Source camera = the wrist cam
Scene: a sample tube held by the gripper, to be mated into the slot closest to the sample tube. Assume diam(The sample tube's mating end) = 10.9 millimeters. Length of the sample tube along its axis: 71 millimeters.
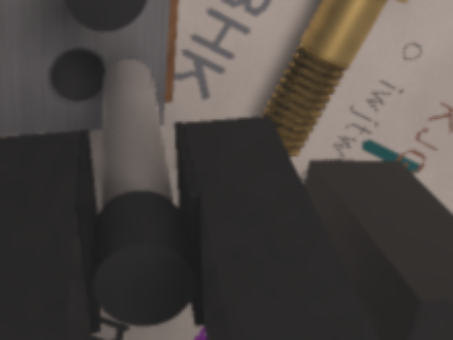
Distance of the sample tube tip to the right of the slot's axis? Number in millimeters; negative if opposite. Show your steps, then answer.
Tip at (128, 81), slot at (79, 77)
Gap along the axis ≈ 4.3 mm
Pushed straight in, it lands at (124, 74)
Its miss has a component of 44.0 px to the right
Scale that way ≈ 4.59 px/mm
Offset = 44.0 / 4.59 = 9.6 mm
So: 9.6

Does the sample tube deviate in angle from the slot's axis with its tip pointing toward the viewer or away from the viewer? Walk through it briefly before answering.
Tip at (128, 81)
50 mm back along its center line: (137, 201)
If it were straight, that would be at (181, 207)
The difference has a component of 18.0 px toward the viewer
At about 5.36 px/mm, that's 18.0 / 5.36 = 3.4 mm
Its tail end leans asin(3.4 / 50) = 4° that way, so its tip points away from the viewer
So: away
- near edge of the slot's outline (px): (70, 53)
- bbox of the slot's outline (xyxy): [51, 51, 106, 103]
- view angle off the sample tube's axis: 22°
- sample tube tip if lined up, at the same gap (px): (81, 85)
